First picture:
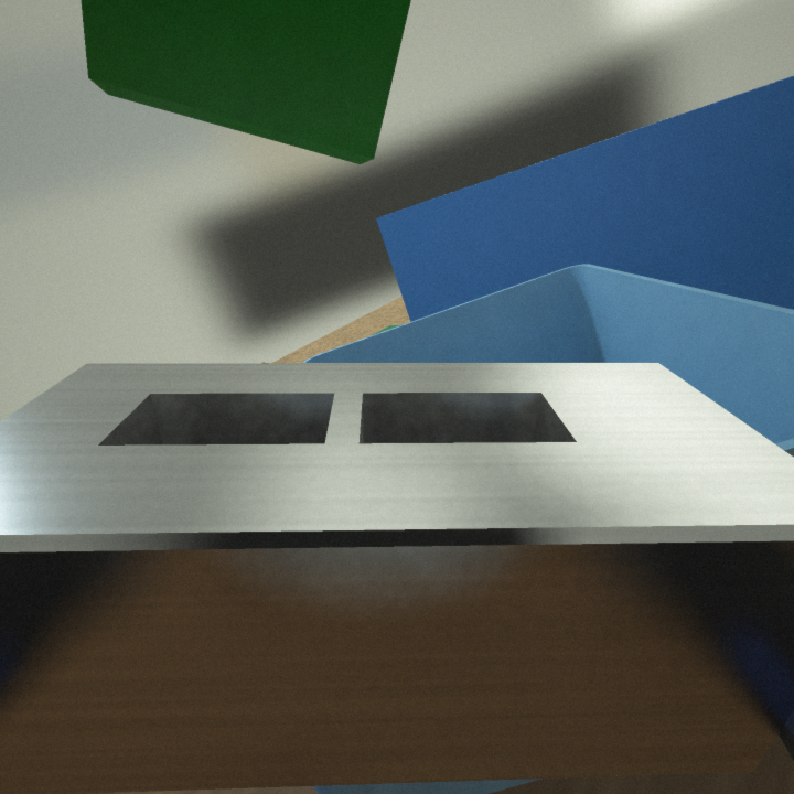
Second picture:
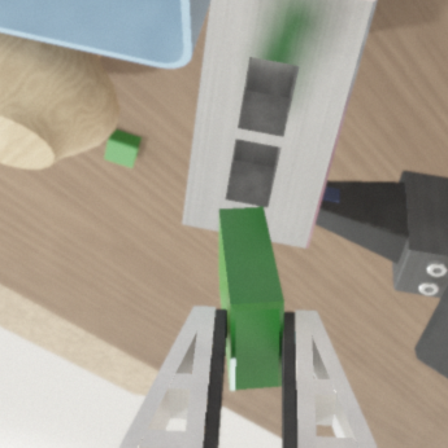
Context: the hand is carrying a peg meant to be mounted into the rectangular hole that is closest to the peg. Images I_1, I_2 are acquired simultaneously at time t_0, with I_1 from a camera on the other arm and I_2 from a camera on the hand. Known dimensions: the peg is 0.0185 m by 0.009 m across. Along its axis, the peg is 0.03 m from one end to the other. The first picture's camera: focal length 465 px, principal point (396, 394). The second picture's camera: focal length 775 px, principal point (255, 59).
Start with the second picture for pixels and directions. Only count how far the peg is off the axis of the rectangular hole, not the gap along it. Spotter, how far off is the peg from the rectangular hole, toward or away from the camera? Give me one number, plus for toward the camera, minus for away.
+5 mm
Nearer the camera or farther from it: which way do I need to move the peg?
Farther from it.
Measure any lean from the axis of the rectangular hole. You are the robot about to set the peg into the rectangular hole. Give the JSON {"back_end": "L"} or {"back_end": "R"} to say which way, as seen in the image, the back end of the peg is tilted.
{"back_end": "R"}
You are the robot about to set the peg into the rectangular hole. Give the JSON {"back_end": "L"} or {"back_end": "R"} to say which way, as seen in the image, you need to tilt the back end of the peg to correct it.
{"back_end": "L"}
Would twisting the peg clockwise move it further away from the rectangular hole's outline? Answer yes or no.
No
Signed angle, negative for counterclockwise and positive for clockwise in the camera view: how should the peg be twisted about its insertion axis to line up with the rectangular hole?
8°
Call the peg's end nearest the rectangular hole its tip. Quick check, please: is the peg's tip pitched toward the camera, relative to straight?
No
